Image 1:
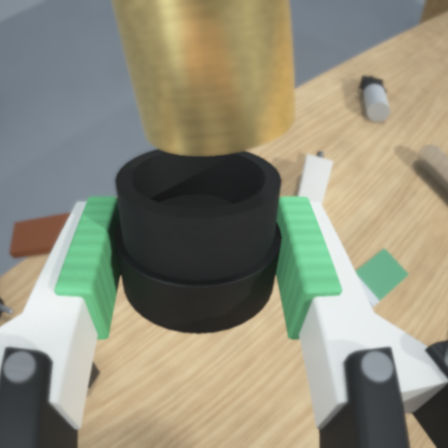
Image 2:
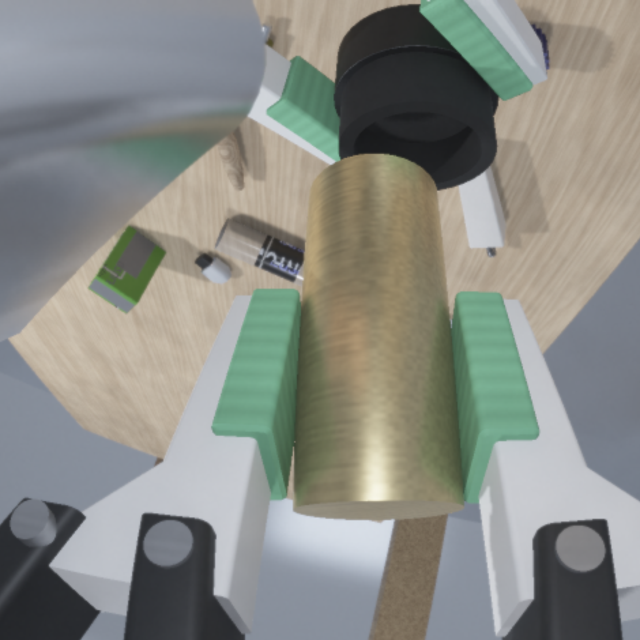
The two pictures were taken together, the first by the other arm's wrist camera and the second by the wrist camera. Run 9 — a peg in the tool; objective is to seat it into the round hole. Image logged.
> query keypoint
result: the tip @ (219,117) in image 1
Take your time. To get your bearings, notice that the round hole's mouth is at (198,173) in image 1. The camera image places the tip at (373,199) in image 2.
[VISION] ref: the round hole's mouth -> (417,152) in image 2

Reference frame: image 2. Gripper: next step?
Swing the peg's tail end 2° to the left and 11° away from the viewer, pivoting on its tip. Shift the peg 8 mm to the right and 5 mm away from the viewer. Then guide it straight in.

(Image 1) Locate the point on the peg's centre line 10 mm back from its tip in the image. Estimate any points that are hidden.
(209,49)

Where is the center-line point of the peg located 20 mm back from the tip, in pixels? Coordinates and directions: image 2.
(374,303)

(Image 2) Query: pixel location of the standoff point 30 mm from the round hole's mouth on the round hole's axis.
(420,305)

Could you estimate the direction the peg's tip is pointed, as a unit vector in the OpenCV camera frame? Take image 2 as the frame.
[-0.02, -0.89, 0.45]

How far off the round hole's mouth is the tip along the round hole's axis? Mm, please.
13 mm

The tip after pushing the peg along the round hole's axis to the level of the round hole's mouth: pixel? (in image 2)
(374,137)

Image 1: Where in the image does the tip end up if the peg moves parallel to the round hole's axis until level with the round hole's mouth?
(216,196)
